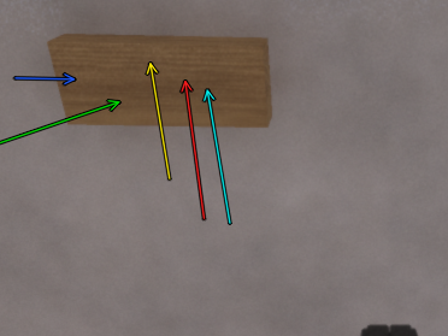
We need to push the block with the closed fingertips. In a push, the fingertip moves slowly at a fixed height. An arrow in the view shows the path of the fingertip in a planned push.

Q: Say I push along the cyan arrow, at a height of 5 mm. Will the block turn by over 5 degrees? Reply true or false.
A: true
